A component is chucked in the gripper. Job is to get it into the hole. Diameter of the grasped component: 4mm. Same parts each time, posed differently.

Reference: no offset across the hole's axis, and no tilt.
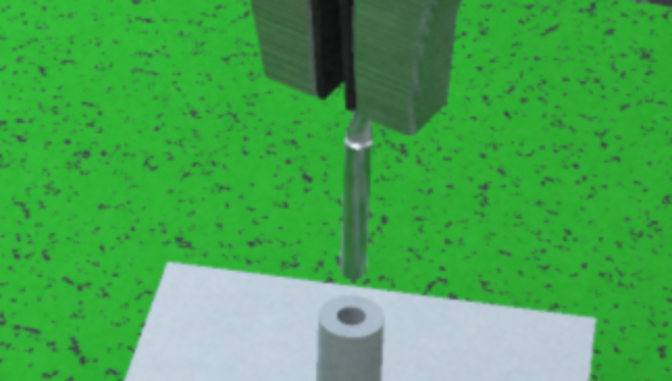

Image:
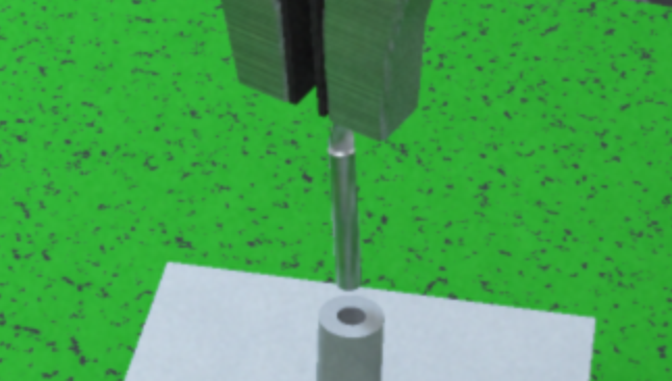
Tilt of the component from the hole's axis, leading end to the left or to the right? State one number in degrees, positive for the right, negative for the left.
5

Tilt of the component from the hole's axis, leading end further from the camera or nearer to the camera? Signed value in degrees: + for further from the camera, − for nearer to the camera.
-3

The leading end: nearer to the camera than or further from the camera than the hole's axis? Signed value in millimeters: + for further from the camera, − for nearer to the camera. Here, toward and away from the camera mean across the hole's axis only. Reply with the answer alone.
3
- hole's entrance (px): x=351, y=316

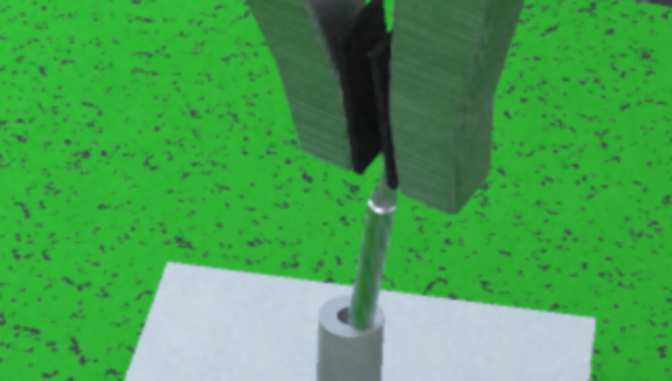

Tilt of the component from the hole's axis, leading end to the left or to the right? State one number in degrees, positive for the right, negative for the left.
-6

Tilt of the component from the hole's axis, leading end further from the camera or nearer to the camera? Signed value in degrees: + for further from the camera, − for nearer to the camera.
5

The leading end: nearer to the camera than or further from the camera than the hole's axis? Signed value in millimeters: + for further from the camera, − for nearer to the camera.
-2
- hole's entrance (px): x=351, y=316

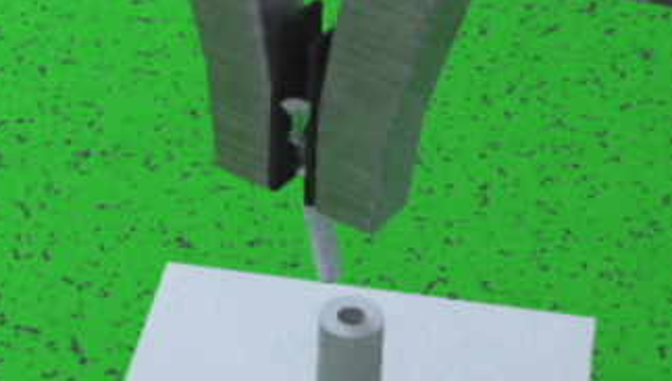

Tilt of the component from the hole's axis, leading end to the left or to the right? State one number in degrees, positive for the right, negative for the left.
5

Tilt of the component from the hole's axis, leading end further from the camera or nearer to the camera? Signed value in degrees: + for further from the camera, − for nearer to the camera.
29

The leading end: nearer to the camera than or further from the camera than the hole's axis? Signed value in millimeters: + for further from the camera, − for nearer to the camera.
4
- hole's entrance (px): x=351, y=316

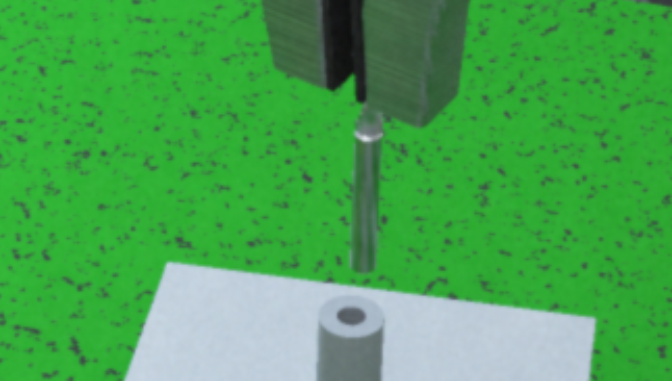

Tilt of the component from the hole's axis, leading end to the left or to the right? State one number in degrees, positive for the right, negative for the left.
0

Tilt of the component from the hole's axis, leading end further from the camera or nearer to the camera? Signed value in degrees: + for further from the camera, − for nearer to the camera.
0

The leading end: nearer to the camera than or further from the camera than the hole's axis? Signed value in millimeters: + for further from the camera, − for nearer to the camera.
-2
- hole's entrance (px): x=351, y=316

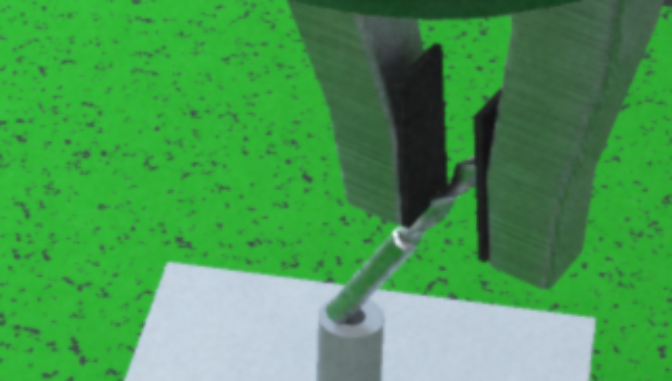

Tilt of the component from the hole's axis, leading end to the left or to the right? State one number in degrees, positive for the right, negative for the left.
-23

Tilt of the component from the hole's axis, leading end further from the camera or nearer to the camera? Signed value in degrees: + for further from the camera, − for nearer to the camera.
21

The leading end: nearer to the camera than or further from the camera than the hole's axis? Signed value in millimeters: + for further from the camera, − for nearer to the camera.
-1
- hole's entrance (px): x=351, y=316

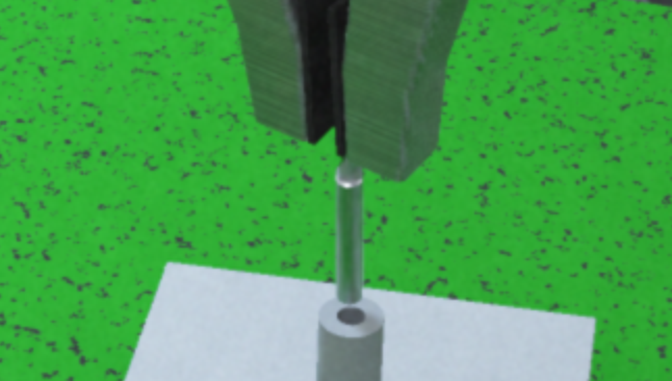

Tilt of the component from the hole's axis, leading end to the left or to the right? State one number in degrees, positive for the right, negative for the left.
2

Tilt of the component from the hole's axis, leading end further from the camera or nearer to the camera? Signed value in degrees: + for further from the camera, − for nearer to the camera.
6

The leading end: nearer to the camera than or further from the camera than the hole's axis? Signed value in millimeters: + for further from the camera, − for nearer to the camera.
2
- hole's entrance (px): x=351, y=316

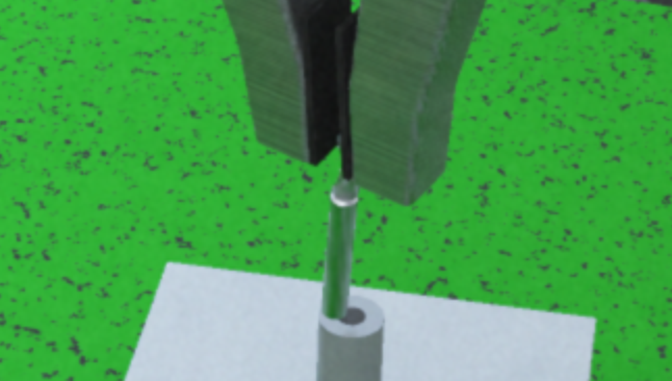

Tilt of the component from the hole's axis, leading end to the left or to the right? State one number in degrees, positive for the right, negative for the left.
-2

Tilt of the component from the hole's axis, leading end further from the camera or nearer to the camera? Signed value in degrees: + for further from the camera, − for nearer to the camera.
8

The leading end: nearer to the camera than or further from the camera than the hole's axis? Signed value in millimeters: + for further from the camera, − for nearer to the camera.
-3
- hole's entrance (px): x=351, y=316
